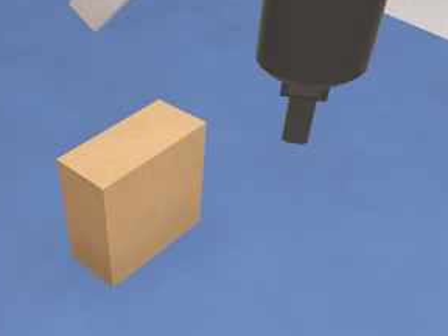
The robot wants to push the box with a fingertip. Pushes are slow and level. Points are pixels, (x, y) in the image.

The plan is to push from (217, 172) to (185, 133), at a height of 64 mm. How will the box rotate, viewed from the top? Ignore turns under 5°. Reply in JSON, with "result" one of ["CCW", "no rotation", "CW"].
{"result": "CCW"}
